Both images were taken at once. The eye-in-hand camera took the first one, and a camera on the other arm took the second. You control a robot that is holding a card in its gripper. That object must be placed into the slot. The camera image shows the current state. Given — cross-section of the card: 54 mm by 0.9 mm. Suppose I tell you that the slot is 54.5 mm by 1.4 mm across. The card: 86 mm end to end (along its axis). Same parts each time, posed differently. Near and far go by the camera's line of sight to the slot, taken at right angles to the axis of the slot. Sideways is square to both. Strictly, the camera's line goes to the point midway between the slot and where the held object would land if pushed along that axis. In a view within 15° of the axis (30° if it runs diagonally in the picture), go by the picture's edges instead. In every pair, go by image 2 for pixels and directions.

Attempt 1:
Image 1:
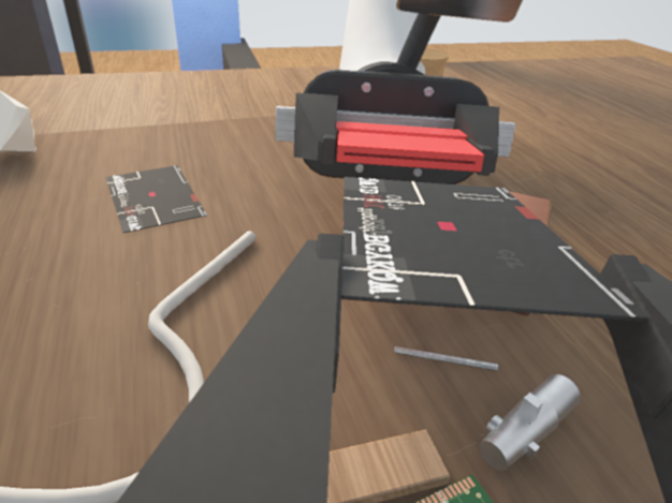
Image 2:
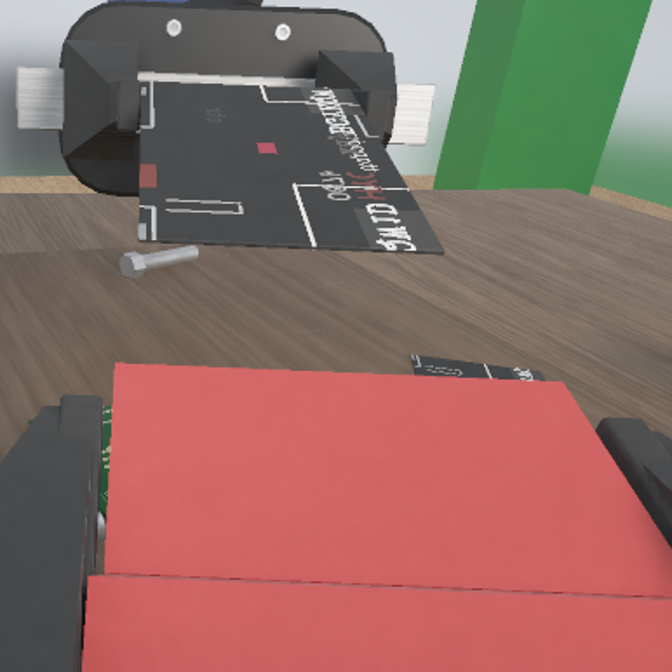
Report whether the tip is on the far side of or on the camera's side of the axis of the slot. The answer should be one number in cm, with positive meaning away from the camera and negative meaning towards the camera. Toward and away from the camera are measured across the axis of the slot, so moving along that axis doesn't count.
0.0
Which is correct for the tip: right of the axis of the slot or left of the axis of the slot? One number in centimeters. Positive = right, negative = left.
0.0
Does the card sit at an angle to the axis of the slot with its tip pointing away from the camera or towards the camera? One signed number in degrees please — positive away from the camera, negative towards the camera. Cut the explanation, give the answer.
0

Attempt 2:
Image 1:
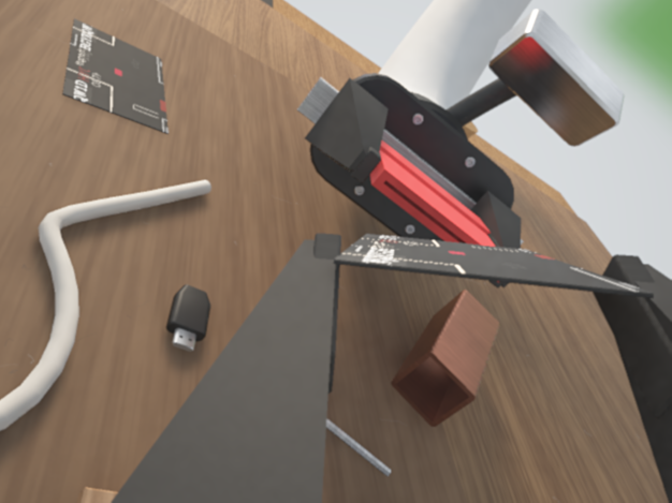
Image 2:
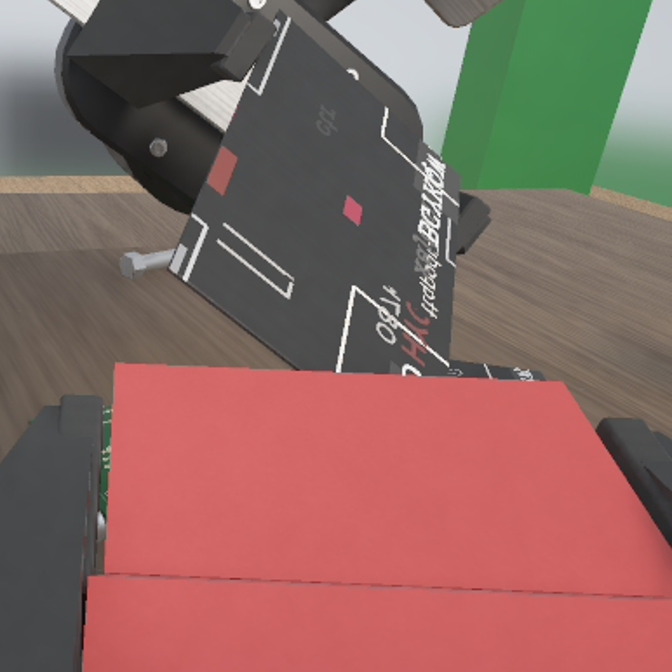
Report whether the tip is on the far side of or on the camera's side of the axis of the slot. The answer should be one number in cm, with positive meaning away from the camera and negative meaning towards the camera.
0.2
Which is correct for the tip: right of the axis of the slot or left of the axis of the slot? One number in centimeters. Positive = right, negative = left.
-0.2
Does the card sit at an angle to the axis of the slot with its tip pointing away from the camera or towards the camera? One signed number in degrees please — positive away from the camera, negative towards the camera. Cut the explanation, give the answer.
3

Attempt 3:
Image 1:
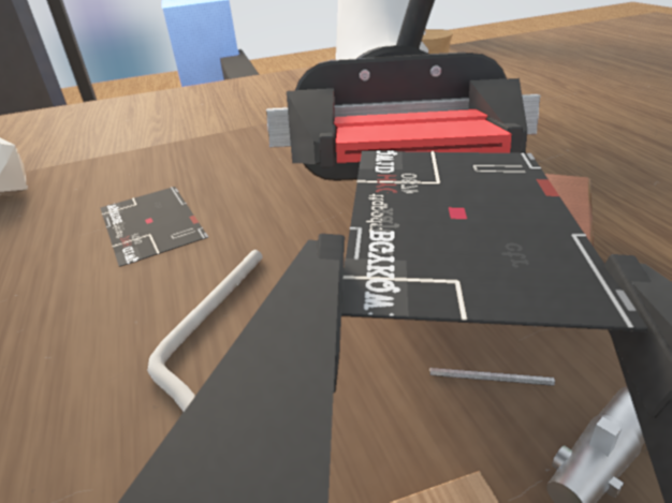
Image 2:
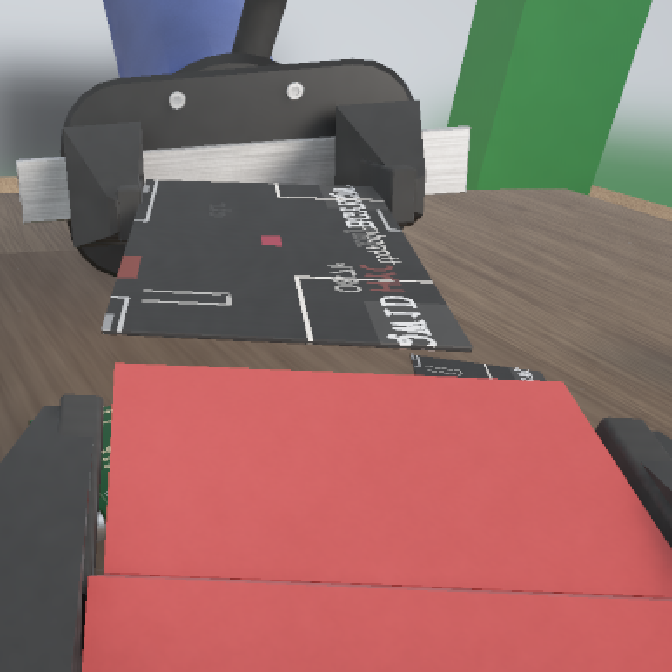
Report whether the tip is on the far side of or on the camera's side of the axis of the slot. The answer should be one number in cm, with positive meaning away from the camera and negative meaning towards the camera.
-0.2
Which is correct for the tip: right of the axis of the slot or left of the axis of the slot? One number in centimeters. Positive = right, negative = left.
-0.5
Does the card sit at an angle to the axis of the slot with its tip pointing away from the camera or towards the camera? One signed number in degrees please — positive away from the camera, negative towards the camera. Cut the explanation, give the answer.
-10

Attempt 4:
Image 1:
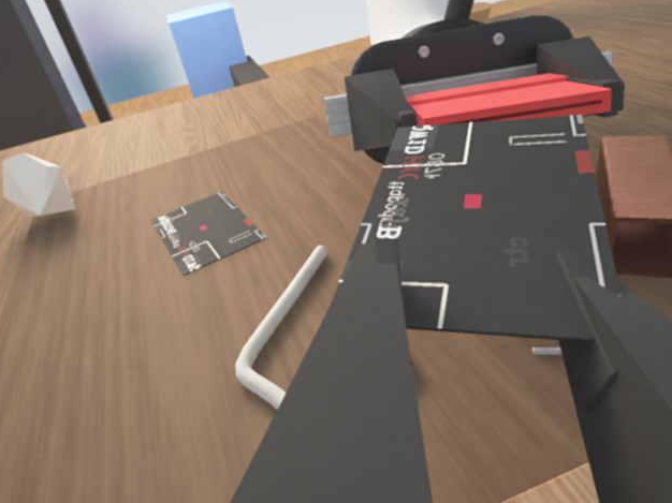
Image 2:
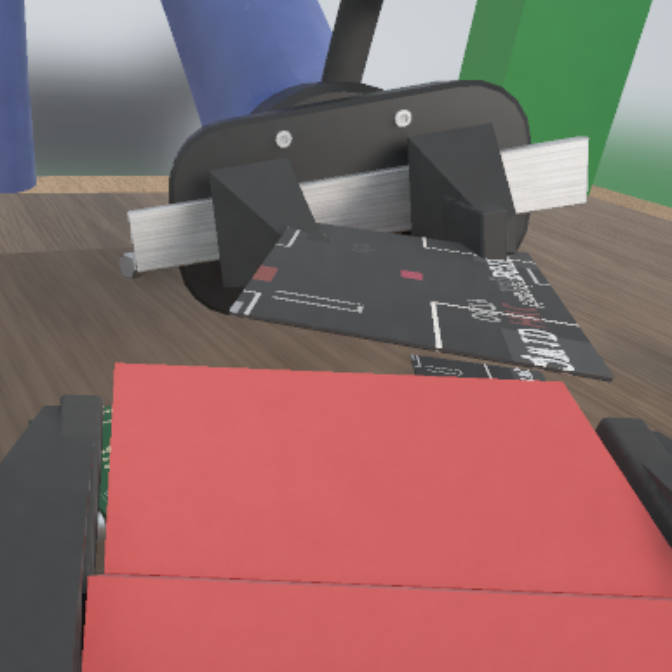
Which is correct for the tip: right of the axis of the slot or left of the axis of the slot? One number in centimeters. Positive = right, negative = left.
1.2
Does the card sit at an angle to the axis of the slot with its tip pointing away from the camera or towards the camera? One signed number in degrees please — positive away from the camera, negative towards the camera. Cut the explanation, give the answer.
-22

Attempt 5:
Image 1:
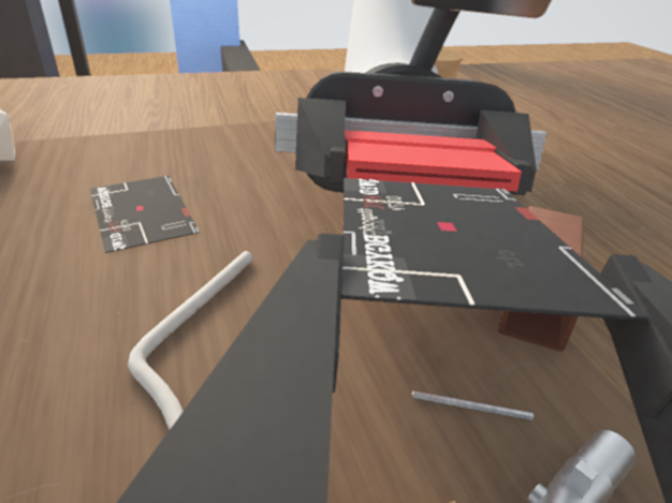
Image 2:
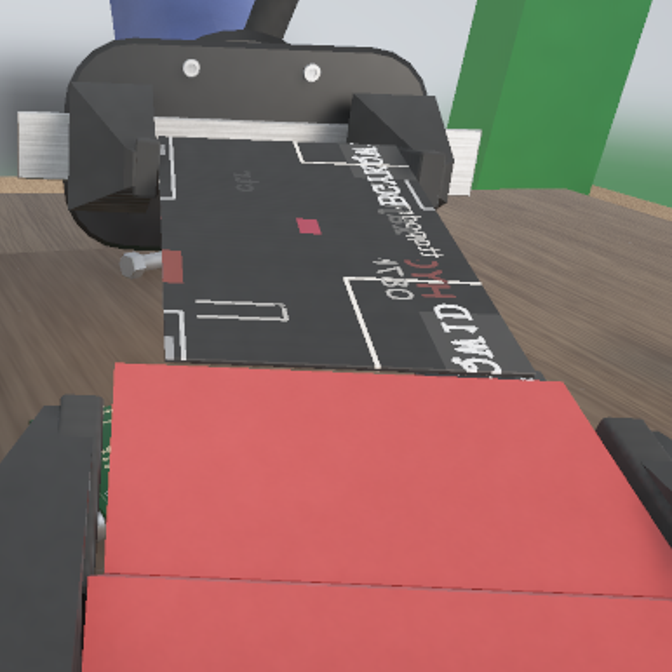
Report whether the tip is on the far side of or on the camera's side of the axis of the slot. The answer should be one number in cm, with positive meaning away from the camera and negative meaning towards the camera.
0.3
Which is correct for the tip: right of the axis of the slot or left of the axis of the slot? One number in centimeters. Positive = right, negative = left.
0.3
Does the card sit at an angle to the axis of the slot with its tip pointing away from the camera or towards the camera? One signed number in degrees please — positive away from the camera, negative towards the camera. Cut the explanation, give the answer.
0
